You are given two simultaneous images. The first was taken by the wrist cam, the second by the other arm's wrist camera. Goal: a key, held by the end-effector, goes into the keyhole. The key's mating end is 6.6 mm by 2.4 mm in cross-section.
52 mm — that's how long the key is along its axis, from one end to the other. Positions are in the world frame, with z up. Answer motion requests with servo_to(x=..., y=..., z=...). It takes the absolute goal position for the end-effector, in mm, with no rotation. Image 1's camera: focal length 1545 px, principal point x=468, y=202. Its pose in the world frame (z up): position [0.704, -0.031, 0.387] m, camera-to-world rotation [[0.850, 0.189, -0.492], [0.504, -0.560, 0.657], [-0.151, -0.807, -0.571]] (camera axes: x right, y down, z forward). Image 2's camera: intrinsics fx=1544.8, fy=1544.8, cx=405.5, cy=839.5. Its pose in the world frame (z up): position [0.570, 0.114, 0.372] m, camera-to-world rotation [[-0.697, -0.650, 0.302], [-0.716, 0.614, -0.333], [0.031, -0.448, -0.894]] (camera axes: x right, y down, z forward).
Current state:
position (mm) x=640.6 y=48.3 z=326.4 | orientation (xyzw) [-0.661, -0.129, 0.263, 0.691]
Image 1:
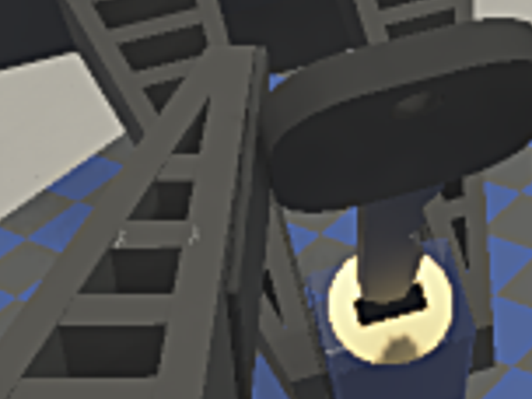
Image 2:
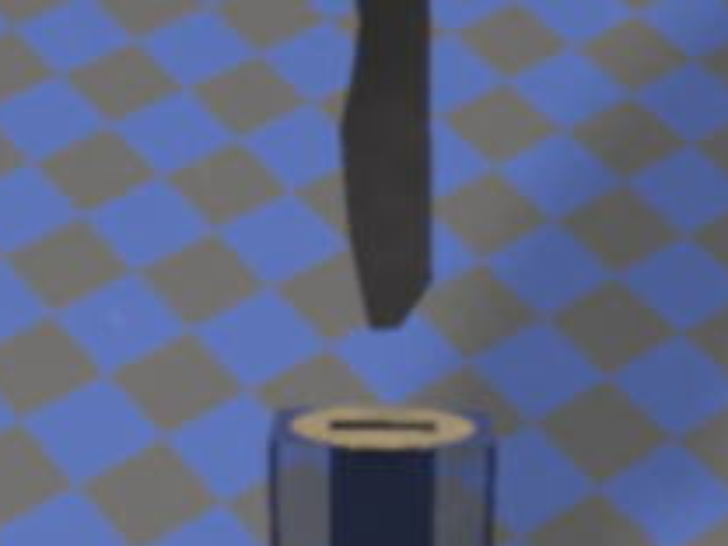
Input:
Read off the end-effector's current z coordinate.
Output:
326.4 mm
